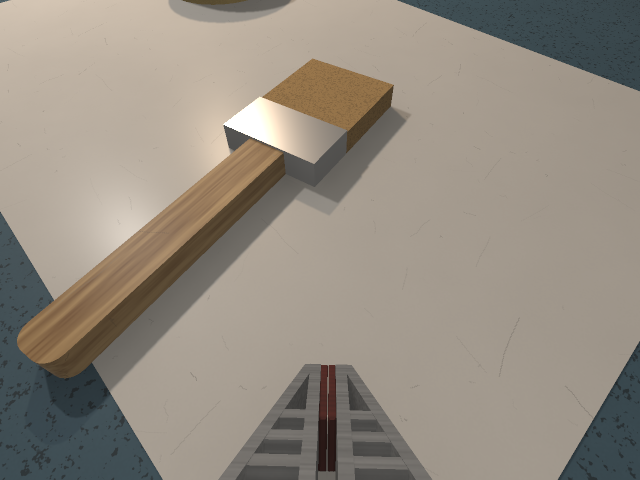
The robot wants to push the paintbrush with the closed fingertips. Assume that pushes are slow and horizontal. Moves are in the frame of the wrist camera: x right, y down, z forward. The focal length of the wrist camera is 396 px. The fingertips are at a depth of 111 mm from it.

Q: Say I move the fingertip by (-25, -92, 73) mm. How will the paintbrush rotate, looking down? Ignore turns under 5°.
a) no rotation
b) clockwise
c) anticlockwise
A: a
